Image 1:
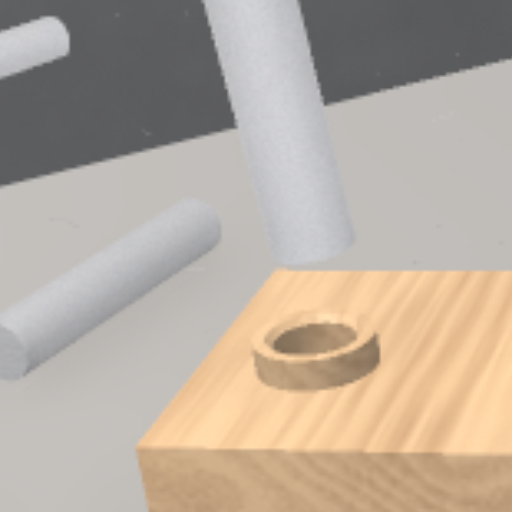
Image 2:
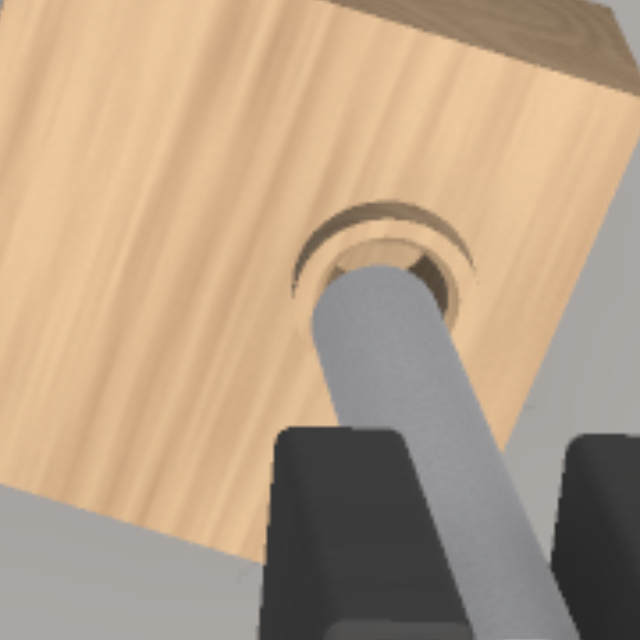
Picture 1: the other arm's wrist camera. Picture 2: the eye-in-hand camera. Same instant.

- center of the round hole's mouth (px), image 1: [314, 334]
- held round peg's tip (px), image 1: [314, 246]
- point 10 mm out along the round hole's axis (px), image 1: [304, 273]
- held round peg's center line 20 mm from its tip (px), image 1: [280, 115]
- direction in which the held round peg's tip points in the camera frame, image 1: [0.16, 0.87, 0.47]
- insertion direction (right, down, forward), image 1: [0.06, 0.88, 0.47]
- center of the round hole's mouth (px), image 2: [386, 303]
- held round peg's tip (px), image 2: [374, 323]
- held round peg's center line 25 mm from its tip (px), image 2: [418, 441]
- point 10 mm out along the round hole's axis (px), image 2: [391, 344]
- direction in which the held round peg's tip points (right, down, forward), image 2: [0.02, -0.40, 0.92]
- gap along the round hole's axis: 16 mm
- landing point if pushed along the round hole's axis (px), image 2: [366, 259]
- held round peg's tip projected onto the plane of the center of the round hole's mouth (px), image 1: [328, 345]

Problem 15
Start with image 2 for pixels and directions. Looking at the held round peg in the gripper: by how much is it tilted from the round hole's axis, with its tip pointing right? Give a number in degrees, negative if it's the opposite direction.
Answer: -6

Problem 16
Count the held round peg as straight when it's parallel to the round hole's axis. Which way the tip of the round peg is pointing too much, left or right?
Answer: It points too much to the left.

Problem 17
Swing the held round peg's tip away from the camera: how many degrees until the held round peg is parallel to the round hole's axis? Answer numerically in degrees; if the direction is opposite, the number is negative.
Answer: +1

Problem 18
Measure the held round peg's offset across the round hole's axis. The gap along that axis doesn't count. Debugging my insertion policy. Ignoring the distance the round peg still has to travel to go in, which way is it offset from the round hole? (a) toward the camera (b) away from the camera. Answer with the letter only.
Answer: a

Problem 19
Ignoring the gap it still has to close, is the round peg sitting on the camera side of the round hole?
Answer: Yes
